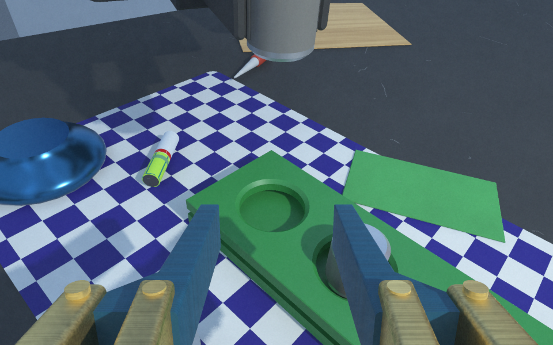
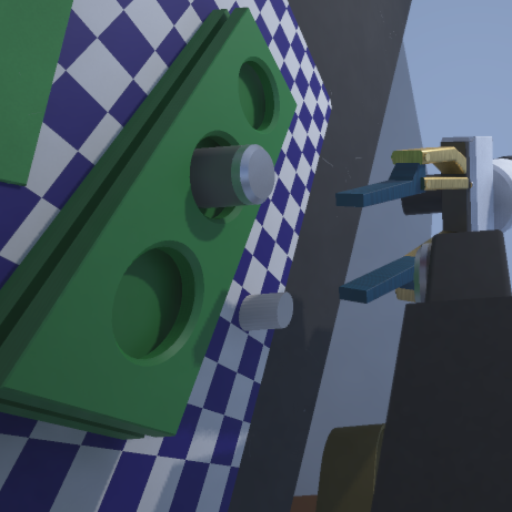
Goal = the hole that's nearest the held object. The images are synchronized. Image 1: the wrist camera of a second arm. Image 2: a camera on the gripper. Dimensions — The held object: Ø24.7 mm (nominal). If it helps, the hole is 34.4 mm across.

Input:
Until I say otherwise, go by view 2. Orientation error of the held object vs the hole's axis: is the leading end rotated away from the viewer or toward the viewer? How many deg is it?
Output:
0 degrees
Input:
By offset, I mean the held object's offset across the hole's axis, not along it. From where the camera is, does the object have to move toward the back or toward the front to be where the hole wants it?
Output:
front
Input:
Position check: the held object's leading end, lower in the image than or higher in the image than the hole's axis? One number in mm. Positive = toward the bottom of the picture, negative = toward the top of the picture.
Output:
0.3
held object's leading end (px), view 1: (280, 49)
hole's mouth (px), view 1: (272, 203)
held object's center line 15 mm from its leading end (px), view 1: (282, 7)
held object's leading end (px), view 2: (419, 282)
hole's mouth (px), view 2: (164, 300)
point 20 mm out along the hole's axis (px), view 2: (225, 295)
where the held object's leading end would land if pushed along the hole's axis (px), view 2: (168, 300)
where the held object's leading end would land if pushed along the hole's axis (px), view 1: (270, 205)
